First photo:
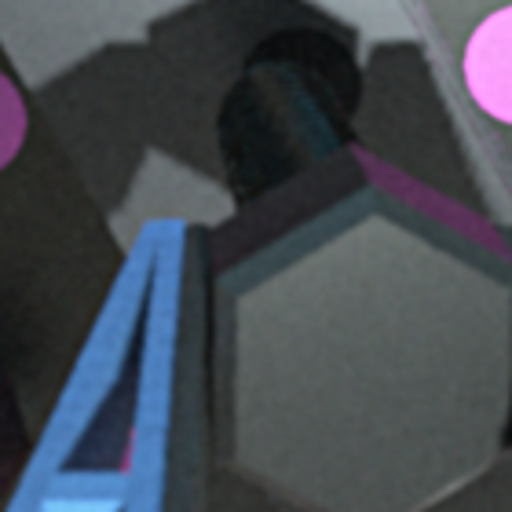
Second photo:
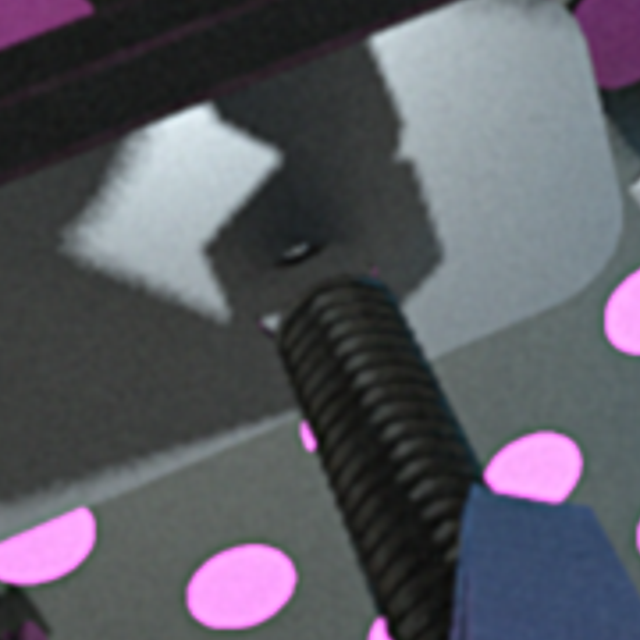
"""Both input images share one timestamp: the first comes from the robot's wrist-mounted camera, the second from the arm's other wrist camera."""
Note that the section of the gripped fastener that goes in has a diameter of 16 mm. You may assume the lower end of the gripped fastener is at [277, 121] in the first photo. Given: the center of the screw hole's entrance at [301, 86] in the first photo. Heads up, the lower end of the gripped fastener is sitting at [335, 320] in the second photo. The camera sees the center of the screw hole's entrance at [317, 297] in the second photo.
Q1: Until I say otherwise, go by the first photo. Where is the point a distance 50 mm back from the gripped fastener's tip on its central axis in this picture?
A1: [349, 310]
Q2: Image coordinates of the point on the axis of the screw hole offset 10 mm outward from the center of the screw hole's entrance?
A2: [302, 118]
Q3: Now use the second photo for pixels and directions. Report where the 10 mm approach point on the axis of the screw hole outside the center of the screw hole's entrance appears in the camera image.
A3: [338, 345]
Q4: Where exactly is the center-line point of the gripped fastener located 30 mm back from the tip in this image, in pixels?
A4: [425, 523]
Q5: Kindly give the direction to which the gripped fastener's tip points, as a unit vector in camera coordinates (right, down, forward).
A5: [-0.32, -0.55, 0.77]
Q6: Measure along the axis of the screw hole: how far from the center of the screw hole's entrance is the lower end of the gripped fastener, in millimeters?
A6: 9 mm
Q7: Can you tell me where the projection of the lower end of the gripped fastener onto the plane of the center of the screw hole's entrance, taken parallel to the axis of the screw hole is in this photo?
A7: [316, 277]
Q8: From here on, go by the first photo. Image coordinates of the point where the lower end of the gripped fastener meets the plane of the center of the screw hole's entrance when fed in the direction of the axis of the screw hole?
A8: [277, 92]
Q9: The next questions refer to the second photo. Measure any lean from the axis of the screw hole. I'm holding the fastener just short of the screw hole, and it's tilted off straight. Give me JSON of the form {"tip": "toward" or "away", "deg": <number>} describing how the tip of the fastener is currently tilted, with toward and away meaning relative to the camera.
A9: {"tip": "toward", "deg": 8.8}
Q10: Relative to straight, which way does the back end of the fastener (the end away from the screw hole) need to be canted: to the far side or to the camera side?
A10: Camera side
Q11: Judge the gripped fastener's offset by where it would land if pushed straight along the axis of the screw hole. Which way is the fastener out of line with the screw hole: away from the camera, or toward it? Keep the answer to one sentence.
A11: It is out of line toward the camera.
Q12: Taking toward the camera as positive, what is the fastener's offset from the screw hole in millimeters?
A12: 3 mm
